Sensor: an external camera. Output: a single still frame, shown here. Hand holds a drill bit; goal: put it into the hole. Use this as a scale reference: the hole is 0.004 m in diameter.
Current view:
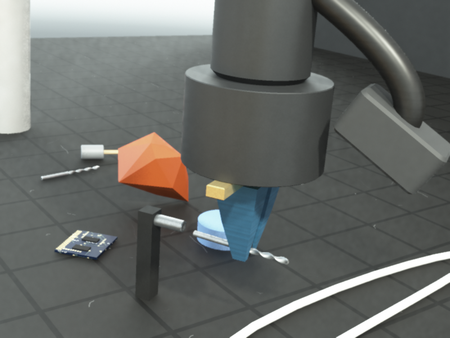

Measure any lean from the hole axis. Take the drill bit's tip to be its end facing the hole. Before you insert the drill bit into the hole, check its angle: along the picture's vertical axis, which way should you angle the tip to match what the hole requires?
Down
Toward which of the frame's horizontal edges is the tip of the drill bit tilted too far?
Toward the top edge
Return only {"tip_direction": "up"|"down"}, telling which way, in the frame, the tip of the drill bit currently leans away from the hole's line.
{"tip_direction": "up"}
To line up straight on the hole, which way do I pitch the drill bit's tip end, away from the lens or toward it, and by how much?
Toward the lens, 3.5°
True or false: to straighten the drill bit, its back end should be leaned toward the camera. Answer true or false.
false
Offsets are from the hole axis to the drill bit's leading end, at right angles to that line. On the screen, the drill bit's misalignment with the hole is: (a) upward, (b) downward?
(b) downward
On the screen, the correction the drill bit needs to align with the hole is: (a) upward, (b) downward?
(a) upward
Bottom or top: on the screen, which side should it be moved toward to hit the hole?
top
